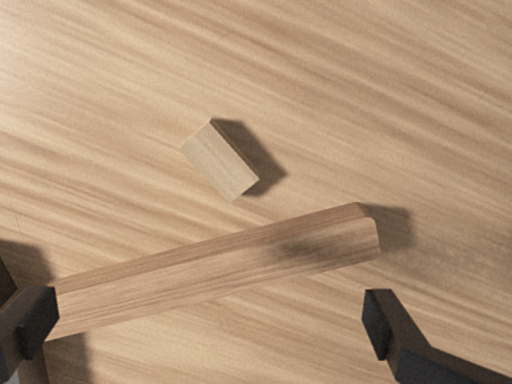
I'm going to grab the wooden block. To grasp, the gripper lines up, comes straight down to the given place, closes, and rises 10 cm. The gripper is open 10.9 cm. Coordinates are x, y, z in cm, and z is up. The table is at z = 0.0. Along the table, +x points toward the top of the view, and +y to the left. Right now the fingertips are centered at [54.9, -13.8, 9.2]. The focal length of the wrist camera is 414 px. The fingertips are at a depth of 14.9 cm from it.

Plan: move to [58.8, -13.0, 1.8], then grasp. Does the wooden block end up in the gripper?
No

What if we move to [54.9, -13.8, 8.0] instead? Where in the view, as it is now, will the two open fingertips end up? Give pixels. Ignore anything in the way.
[71, 283] and [354, 285]

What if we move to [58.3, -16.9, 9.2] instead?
[139, 213] and [465, 217]

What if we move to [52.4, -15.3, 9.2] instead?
[109, 358] and [395, 359]

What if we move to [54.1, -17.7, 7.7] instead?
[177, 295] and [446, 297]

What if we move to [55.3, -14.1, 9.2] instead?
[66, 293] and [373, 295]

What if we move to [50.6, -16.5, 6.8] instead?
[157, 352] and [399, 353]

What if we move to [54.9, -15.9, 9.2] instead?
[119, 301] and [421, 303]
